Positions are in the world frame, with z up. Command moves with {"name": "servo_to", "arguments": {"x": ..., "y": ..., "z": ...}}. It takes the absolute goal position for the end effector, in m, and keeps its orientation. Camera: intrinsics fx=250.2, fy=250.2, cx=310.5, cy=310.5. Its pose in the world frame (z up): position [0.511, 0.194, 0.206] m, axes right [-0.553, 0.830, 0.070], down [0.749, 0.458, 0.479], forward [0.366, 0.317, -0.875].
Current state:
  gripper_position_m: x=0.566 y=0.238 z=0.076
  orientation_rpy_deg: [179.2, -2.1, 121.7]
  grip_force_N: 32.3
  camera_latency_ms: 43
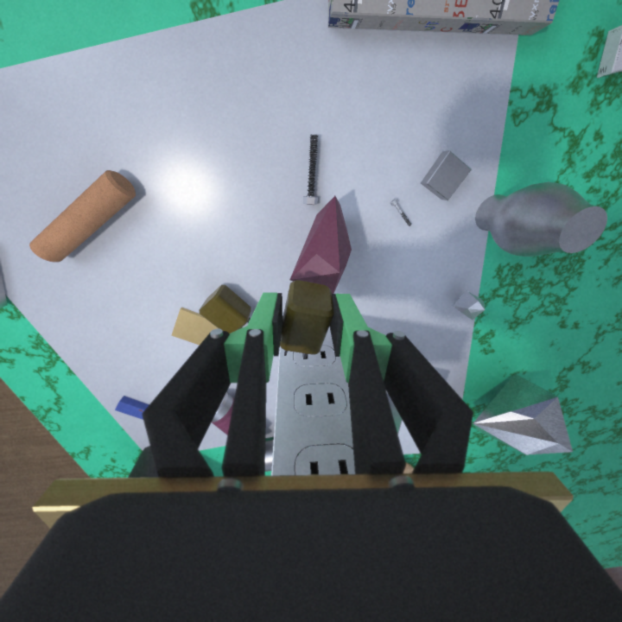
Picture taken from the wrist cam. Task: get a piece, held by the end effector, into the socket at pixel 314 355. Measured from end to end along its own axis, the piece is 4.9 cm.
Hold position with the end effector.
{"name": "servo_to", "arguments": {"x": 0.566, "y": 0.238, "z": 0.076}}
